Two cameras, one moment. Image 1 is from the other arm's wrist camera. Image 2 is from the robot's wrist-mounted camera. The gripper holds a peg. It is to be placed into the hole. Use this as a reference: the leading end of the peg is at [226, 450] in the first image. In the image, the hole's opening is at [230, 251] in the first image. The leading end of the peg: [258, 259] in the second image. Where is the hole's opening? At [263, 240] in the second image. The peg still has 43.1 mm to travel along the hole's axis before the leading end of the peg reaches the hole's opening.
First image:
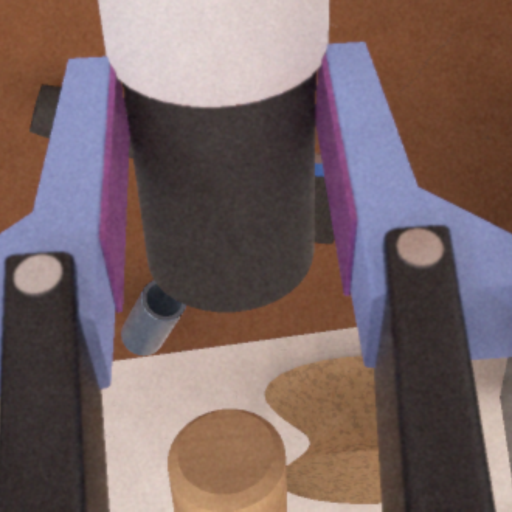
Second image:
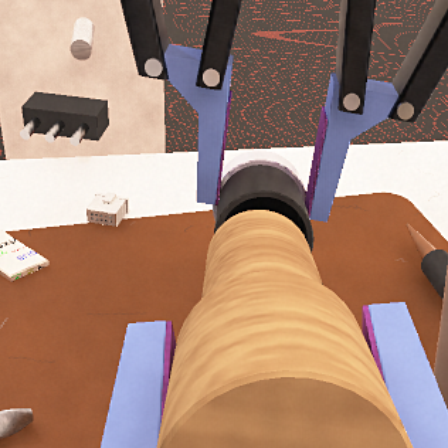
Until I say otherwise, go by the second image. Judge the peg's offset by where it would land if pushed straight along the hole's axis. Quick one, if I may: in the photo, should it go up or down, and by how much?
Down, 7 mm
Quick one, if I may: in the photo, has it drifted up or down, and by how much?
Up, 7 mm
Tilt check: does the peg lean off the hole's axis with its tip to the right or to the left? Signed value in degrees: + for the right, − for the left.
-1
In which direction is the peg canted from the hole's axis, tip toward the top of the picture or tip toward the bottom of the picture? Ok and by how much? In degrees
Down, 2°
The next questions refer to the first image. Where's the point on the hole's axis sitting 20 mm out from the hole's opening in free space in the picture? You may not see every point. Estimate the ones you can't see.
[236, 334]
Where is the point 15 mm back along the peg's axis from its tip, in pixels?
[230, 499]
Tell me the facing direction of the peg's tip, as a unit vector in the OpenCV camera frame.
[-0.02, -0.82, -0.57]
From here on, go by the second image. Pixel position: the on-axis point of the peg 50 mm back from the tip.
[268, 337]
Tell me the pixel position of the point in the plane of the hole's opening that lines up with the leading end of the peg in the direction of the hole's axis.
[255, 212]
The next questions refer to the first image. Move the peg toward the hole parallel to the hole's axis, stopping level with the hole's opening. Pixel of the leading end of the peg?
[212, 284]
